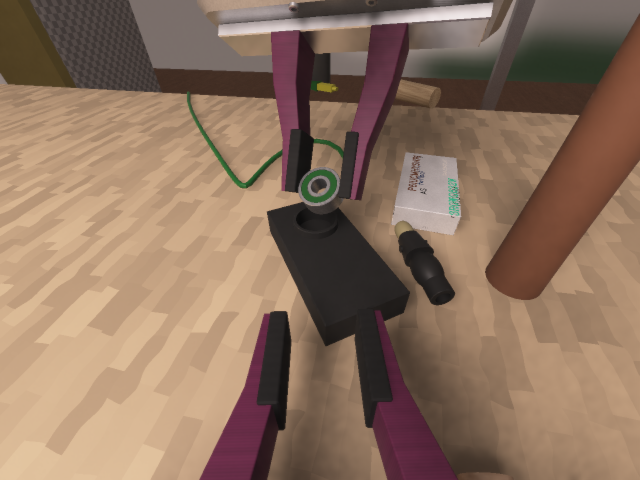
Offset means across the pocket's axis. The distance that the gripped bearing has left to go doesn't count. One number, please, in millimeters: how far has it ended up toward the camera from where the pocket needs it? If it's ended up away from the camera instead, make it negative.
+3.0 mm
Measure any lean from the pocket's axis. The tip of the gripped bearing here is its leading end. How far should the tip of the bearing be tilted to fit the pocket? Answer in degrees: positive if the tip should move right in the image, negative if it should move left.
-16.2°
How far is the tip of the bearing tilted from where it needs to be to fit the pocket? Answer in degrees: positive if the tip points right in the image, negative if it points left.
+16.2°
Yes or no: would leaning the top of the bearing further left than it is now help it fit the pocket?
no
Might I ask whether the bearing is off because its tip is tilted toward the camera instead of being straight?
No
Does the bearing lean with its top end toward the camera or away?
toward
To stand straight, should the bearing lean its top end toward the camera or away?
away
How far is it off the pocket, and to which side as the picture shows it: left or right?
5.0 mm to the right
